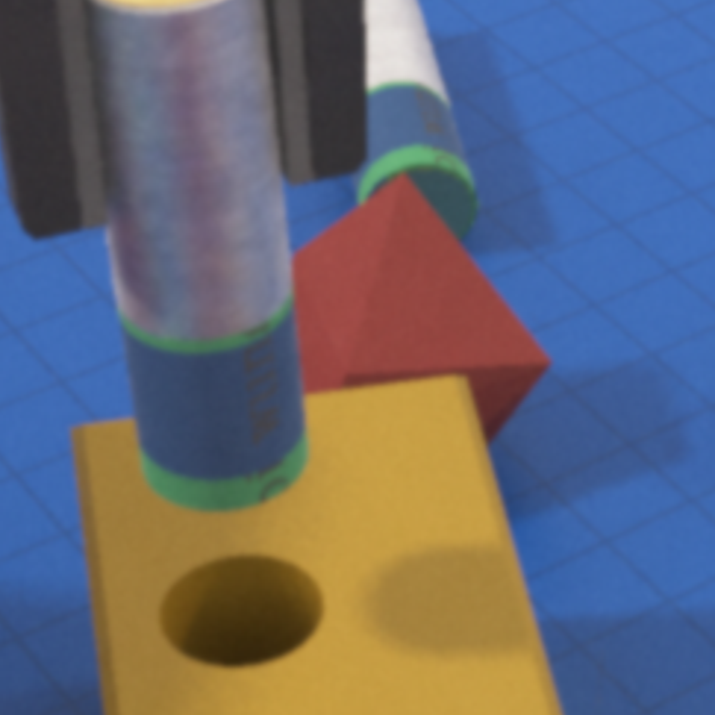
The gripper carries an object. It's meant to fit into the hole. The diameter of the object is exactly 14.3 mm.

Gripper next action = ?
It's lined up and straight, so guide it straight in.

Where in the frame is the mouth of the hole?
(241, 609)

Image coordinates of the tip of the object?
(226, 460)

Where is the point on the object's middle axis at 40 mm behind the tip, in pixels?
(177, 69)

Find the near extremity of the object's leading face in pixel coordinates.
(231, 514)

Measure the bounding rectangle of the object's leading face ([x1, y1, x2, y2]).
[142, 407, 309, 515]

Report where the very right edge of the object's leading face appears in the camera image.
(309, 450)

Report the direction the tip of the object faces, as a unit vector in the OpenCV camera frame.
[-0.02, 0.77, 0.64]

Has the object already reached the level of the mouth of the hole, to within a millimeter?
no

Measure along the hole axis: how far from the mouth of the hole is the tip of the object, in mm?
17.7 mm

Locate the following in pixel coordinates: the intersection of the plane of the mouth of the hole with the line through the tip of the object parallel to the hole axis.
(241, 609)

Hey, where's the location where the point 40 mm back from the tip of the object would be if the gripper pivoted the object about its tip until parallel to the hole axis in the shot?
(185, 68)
